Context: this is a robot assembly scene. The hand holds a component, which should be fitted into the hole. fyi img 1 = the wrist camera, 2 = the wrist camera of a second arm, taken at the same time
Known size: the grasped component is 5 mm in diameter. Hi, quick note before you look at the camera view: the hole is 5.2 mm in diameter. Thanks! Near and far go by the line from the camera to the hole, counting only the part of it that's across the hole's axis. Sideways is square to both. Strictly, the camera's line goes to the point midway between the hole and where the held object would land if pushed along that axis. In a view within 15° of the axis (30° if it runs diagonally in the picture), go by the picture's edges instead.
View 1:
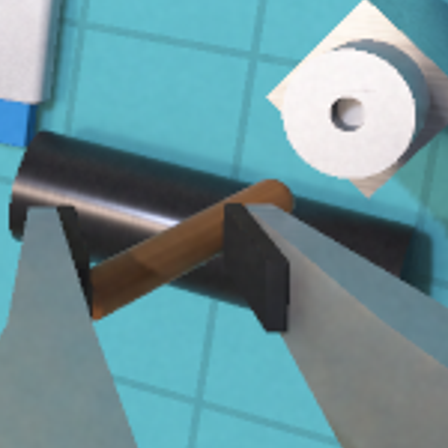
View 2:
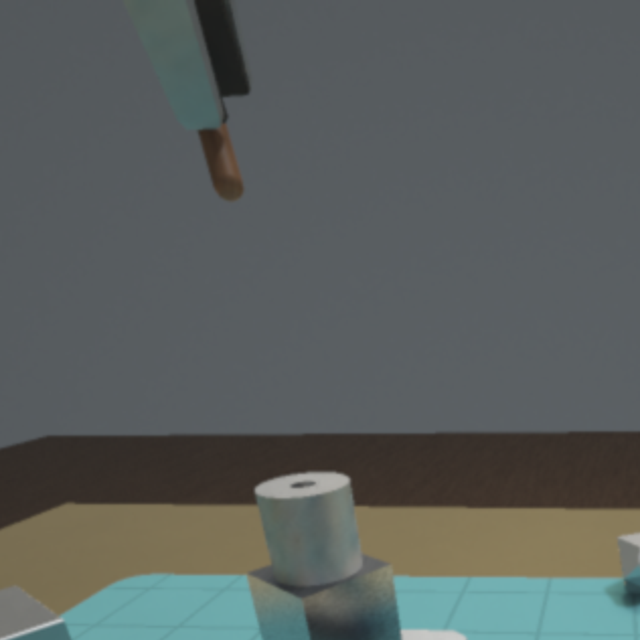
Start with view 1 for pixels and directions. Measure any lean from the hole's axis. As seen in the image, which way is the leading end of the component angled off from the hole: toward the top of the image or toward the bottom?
top

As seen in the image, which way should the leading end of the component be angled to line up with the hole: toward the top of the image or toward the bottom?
bottom

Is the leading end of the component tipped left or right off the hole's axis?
Right

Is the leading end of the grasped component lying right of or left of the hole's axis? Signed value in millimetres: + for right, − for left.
1.4

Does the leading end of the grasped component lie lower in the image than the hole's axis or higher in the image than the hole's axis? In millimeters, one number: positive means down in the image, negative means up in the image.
2.3

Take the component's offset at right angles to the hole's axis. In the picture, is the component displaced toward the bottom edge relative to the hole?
Yes

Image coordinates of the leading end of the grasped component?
(285, 193)

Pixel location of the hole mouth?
(347, 114)

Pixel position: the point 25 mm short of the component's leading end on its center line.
(121, 280)

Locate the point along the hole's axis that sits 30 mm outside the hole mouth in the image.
(309, 144)

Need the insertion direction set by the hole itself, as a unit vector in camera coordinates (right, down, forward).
[0.41, -0.07, 0.91]

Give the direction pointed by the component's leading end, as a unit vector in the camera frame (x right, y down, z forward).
[0.79, -0.29, 0.54]

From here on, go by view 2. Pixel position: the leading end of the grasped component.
(231, 197)

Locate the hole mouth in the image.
(302, 484)

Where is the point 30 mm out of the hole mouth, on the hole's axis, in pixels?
(272, 328)

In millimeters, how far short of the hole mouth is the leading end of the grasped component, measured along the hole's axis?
51.0 mm

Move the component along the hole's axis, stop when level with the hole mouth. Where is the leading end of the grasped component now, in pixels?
(290, 486)

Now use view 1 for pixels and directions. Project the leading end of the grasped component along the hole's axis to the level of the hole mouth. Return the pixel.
(356, 130)

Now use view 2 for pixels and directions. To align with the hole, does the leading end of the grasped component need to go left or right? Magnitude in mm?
Right, 2.6 mm

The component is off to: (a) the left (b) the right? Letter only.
a
